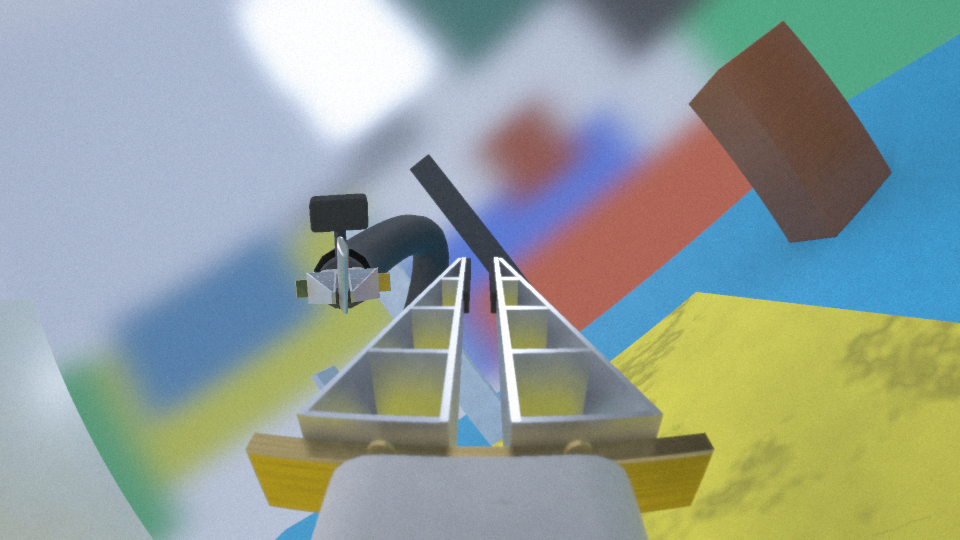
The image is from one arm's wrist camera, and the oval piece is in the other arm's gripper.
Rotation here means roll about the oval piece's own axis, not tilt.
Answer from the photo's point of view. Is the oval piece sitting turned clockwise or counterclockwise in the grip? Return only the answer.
counterclockwise
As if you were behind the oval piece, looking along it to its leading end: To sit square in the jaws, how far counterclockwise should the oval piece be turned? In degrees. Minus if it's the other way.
14
